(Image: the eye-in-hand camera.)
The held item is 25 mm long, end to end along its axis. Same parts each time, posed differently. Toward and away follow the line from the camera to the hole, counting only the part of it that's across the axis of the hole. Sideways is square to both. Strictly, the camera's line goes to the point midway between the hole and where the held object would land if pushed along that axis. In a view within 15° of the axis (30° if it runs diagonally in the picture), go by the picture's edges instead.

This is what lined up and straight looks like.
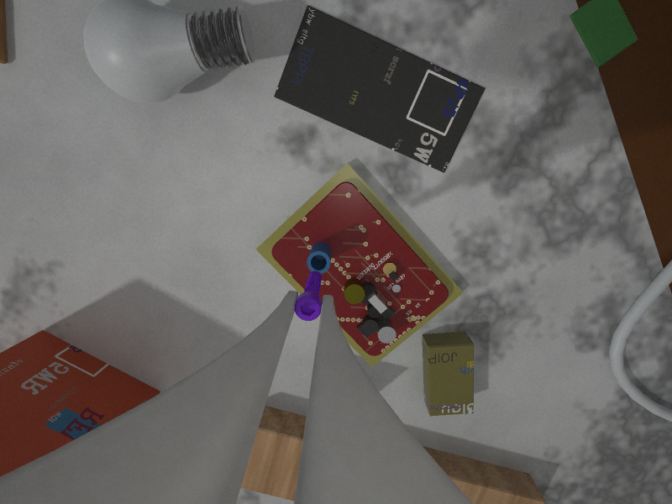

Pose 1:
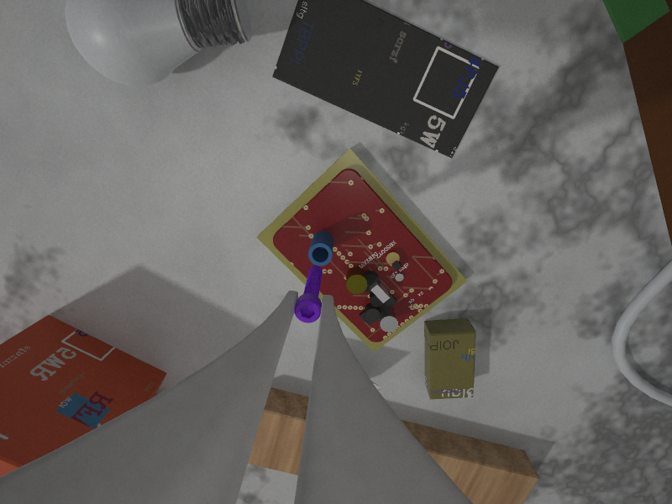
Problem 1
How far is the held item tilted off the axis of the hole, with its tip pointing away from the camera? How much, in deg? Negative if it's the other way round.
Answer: 0
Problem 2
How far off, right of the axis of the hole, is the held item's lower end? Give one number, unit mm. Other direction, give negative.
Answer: -0.3
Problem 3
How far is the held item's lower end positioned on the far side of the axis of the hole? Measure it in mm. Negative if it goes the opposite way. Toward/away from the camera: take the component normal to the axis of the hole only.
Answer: +0.1
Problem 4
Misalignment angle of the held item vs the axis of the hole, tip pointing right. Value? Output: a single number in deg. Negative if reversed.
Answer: 0
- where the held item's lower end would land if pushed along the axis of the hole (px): (319, 254)

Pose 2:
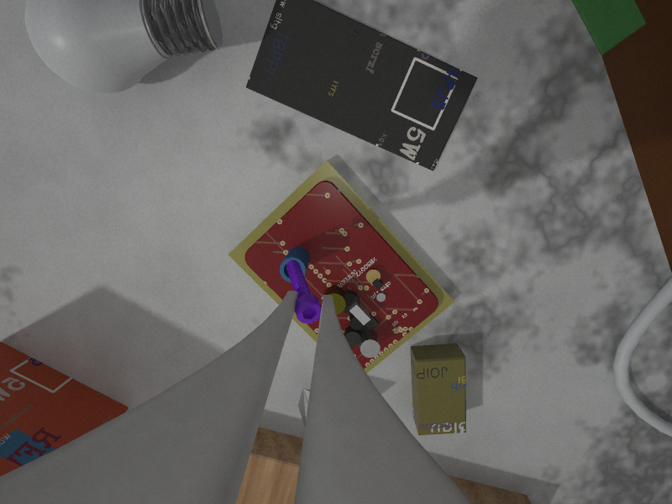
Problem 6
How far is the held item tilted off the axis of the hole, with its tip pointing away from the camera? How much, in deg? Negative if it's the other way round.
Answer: -3
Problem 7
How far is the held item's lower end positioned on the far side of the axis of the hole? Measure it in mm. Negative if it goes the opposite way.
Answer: -3.0
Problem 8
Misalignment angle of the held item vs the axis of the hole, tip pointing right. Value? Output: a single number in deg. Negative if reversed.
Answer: -19
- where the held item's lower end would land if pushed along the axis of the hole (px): (295, 261)

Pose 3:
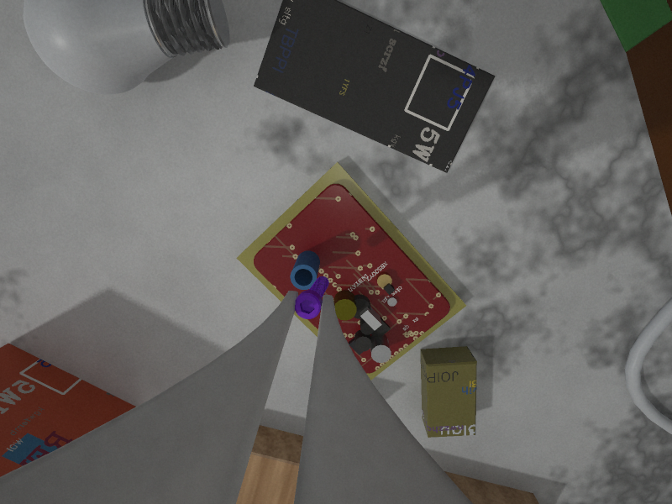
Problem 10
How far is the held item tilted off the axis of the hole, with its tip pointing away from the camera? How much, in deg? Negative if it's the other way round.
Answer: +6
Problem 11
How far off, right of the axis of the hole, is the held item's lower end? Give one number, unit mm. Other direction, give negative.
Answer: +5.9
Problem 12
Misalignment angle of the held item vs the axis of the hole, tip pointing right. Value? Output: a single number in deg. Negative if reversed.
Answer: +7
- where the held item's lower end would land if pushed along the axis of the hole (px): (322, 279)

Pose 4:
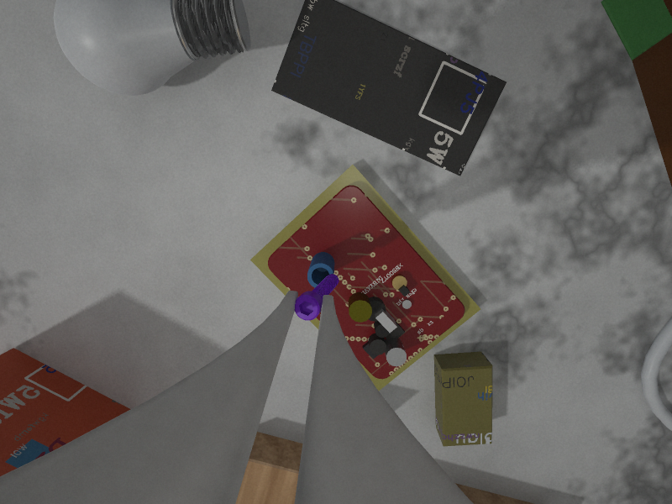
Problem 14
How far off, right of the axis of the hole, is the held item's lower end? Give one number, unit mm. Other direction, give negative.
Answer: +3.7
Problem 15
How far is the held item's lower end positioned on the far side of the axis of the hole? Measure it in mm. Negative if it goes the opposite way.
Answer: 0.0
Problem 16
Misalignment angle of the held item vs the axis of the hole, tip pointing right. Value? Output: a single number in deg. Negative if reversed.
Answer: +13
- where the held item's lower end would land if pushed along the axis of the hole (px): (332, 277)

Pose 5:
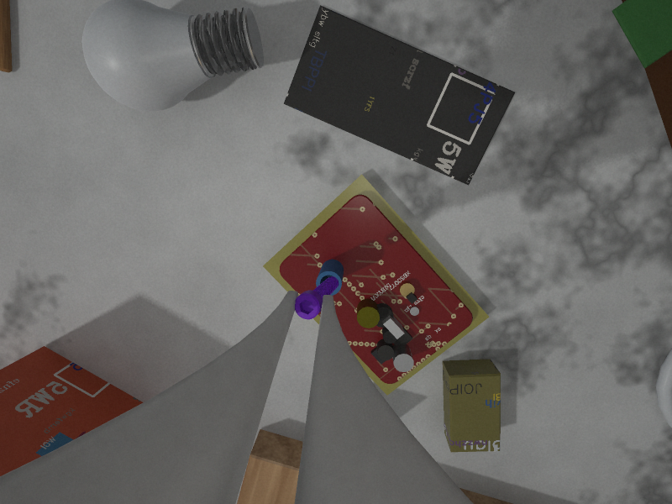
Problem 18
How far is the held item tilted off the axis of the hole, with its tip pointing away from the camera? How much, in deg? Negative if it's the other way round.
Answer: +1
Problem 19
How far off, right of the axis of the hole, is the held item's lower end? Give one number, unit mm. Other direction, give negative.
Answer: +1.1
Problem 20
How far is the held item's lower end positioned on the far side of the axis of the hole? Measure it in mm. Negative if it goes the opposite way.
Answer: -2.3
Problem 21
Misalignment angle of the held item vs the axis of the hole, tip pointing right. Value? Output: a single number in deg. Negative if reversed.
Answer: +10
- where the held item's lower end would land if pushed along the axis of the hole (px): (333, 277)

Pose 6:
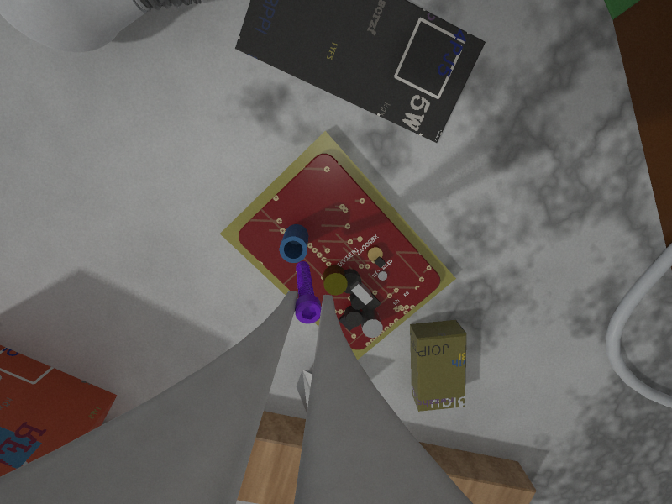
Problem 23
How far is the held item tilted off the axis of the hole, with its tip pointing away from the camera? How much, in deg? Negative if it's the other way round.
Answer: -5
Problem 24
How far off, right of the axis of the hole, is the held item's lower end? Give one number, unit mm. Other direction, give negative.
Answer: +3.5
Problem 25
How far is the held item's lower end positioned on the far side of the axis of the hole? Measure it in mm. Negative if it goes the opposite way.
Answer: +4.6
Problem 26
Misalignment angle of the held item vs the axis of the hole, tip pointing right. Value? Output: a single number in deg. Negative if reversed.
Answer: -6
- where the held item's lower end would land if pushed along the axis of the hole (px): (302, 266)

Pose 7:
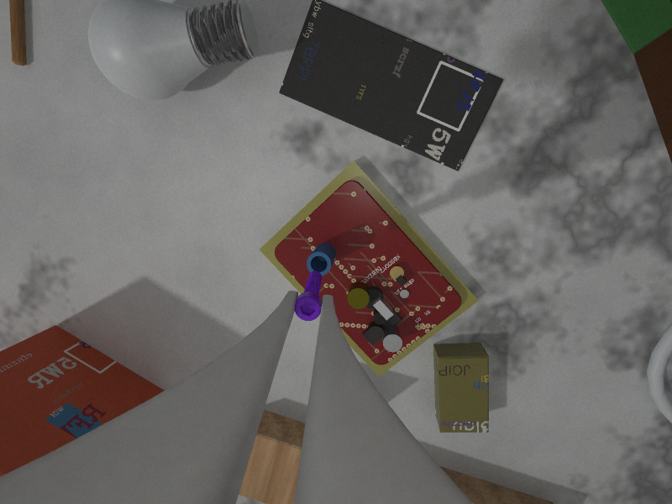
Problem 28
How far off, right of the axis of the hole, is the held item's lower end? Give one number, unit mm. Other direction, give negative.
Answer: +1.0
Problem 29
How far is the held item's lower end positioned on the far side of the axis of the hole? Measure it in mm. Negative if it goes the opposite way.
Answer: +0.8
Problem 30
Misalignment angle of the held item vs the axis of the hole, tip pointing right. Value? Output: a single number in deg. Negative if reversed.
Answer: -5
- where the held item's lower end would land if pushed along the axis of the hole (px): (320, 267)
